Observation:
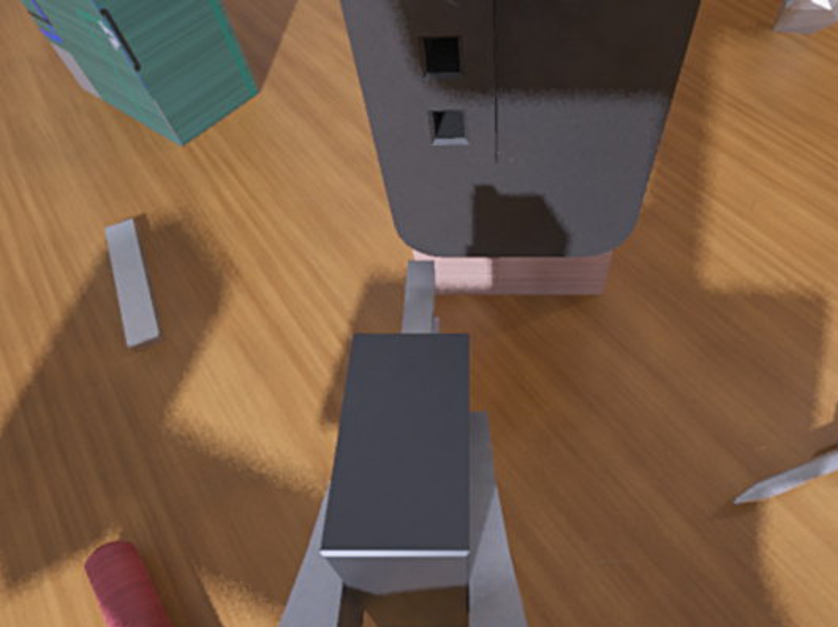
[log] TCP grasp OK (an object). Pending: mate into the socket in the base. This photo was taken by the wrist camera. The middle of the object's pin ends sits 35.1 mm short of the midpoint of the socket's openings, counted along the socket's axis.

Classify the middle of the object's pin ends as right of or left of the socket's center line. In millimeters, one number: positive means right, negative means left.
+2.0
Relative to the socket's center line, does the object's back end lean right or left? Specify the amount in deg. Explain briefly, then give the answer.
Leading end at [427, 324]
30 mm back along its center line: [417, 508]
If it were straight, that would be at [409, 514]
The difference has a component of 7.1 px right
At about 7.81 px/mm, that's 7.1 / 7.81 = 0.9 mm
Its back end leans asin(0.9 / 30) = 2° that way, so its leading end points left
Answer: 2° right
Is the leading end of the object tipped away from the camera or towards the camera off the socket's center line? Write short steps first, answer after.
If it were straight, the object would be seen about 56° from end-on
It's seen about 50° from end-on
Its back end leans 56 - 50 = 6° towards the camera, so its leading end points away from the camera
Answer: Away
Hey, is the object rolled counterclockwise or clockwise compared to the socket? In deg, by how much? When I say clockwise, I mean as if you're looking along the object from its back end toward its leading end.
3° clockwise
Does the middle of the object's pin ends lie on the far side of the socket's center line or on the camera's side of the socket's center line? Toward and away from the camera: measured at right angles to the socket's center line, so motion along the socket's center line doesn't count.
Far side
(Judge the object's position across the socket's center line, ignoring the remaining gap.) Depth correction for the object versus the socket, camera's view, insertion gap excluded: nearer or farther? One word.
nearer
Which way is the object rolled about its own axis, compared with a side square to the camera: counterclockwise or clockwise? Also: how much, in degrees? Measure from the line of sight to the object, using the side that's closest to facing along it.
6° counterclockwise
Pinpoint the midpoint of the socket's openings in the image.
[442, 58]
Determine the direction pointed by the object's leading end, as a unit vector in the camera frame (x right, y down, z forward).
[0.00, -0.83, 0.56]
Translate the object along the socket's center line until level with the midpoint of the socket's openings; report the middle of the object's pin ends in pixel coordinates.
[442, 171]
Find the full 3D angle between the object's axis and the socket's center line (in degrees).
6
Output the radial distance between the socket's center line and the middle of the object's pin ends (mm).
21.3
